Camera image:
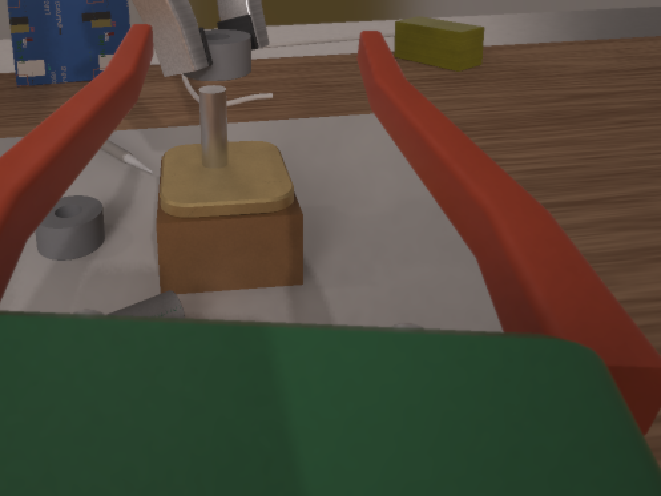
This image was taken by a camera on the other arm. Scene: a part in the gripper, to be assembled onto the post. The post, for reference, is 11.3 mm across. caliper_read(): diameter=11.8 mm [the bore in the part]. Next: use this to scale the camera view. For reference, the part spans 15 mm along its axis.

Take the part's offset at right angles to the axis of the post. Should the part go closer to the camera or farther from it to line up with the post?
Closer
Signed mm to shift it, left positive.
2.0 mm
